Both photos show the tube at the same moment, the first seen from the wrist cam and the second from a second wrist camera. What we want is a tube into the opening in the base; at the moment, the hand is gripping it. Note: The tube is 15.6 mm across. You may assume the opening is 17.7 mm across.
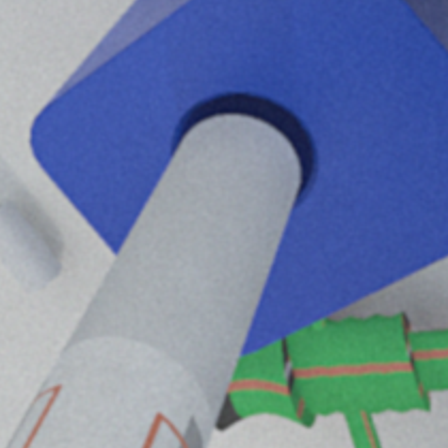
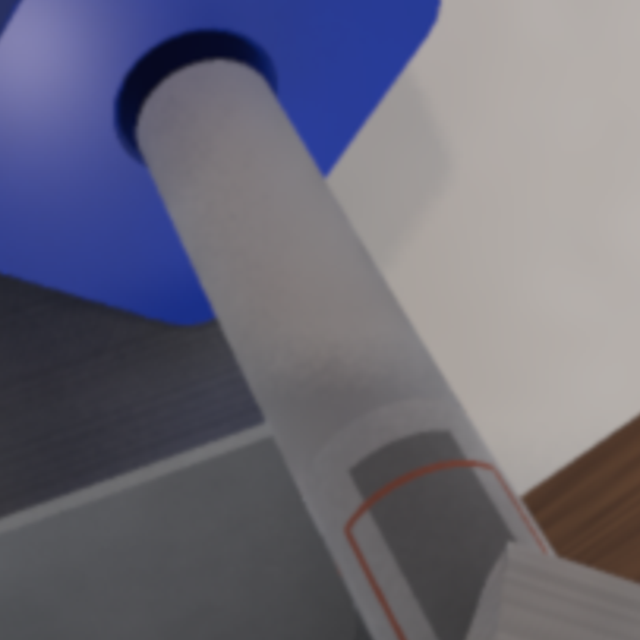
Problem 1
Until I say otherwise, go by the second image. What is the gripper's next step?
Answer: It's lined up and straight, so guide it straight in.
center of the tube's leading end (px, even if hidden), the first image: (238, 166)
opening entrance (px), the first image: (242, 157)
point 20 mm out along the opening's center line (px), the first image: (210, 226)
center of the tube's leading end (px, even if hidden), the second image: (204, 117)
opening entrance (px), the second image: (196, 102)
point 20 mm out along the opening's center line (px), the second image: (252, 209)
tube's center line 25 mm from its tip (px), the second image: (277, 257)
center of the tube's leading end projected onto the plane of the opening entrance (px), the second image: (196, 102)
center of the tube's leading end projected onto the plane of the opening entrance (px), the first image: (242, 157)
